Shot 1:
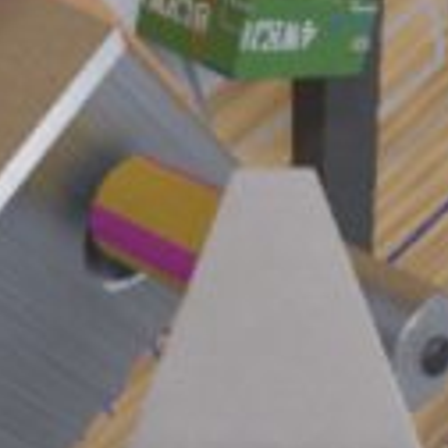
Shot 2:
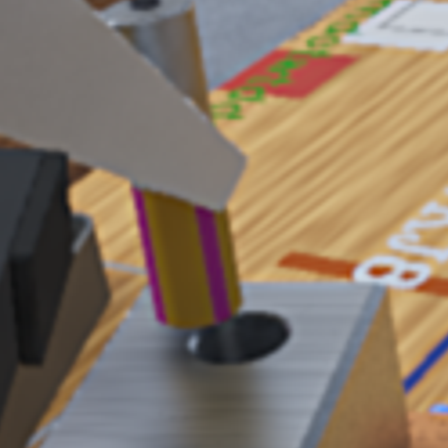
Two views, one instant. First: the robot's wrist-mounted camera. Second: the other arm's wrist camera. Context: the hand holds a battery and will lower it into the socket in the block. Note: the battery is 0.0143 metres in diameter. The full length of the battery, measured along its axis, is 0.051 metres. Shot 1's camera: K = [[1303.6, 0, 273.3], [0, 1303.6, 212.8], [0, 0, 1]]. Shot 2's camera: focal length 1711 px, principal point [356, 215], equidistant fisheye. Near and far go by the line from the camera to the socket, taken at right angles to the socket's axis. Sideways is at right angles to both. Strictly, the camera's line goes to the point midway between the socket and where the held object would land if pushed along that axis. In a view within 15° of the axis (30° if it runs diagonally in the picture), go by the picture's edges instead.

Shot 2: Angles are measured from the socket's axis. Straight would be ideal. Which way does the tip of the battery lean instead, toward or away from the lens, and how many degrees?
Toward the lens, 4°
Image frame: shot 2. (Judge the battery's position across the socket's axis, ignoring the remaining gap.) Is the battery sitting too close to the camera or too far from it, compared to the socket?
Too far
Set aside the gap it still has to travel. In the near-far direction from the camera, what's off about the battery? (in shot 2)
It's too far from the camera.
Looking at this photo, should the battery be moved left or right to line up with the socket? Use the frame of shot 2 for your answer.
It should be moved right.
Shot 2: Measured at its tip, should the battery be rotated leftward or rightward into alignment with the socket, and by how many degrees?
Rightward, 2°
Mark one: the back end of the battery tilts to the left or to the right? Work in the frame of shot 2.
right
